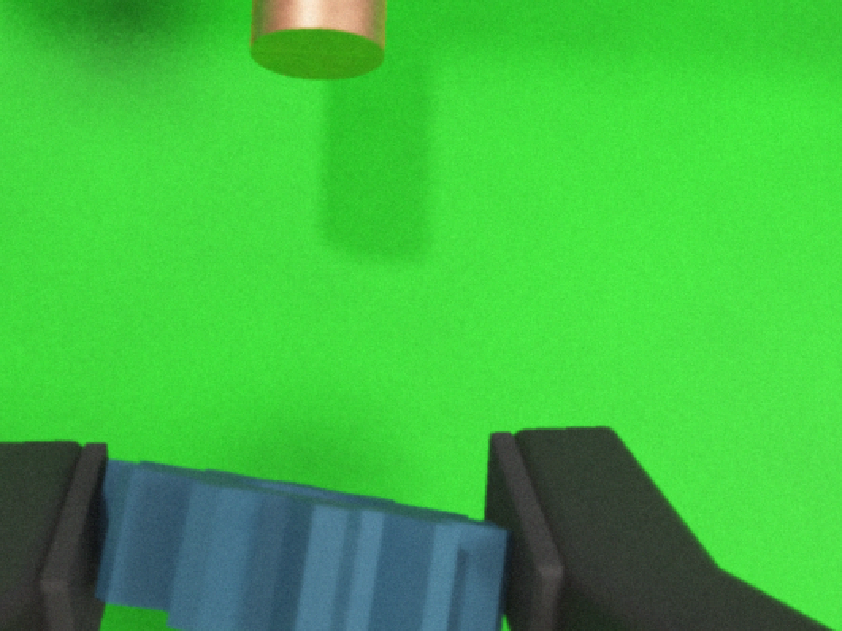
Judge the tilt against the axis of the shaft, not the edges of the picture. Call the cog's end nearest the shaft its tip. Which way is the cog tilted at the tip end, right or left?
Right
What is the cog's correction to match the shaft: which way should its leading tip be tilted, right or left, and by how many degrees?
Left, 7 degrees
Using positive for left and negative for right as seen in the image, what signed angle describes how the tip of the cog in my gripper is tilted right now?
-7°
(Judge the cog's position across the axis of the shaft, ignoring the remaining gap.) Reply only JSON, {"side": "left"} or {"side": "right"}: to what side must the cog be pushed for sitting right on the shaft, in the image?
{"side": "left"}
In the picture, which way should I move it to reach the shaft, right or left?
left
